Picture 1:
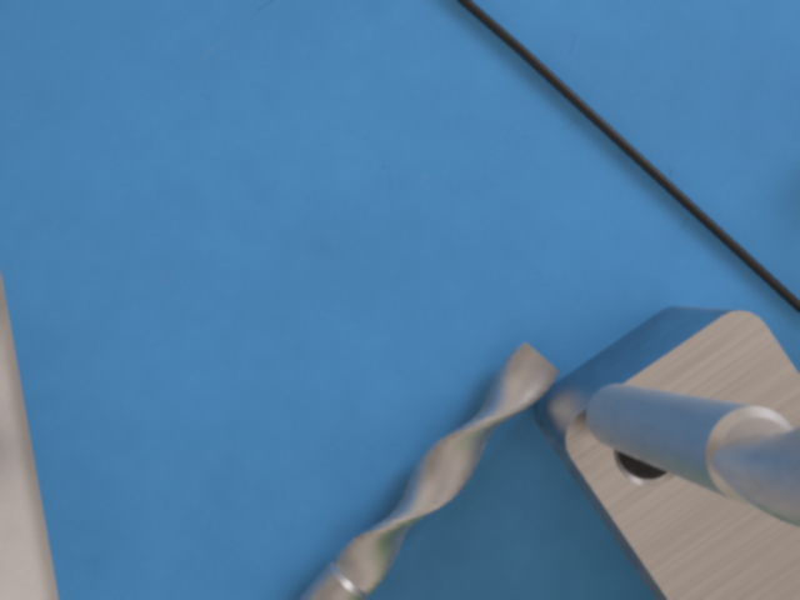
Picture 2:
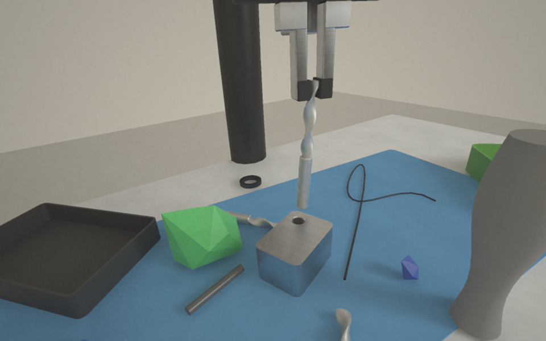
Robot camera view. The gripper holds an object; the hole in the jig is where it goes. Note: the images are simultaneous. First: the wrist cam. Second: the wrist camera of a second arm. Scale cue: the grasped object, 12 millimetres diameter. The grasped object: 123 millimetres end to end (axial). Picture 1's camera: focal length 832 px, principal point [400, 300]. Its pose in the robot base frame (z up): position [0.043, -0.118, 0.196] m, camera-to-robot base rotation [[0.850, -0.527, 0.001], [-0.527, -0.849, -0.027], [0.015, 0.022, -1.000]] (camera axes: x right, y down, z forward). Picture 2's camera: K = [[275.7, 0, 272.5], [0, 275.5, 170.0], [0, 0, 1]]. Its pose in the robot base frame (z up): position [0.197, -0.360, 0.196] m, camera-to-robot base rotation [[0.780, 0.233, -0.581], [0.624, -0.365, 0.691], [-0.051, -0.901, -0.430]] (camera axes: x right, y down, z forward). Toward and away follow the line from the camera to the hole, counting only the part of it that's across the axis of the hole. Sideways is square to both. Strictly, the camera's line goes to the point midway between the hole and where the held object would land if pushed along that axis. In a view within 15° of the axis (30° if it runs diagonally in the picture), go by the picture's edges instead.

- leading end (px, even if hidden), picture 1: [616, 415]
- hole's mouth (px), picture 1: [650, 449]
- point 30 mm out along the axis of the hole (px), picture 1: [708, 487]
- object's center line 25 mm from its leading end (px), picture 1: [665, 429]
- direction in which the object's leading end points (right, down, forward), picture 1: [-0.05, 0.05, 1.00]
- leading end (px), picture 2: [301, 206]
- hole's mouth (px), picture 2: [298, 220]
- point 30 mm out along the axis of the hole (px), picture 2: [297, 194]
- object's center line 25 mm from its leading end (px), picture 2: [303, 184]
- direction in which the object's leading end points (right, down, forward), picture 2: [-0.03, 0.90, 0.44]
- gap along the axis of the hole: 8.5 mm
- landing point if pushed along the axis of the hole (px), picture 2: [301, 213]
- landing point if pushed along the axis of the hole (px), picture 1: [604, 408]

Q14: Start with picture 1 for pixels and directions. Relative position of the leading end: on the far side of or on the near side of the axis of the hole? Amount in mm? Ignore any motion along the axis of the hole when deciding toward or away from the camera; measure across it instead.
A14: near side, 12.1 mm

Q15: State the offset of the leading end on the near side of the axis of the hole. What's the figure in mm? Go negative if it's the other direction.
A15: 12.1

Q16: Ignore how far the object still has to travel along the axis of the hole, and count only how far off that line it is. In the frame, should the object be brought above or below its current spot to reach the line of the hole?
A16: Below

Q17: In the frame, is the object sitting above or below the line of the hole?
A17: Above

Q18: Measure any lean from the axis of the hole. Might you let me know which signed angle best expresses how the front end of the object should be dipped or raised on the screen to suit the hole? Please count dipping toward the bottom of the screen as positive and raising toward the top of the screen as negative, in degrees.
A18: -4°
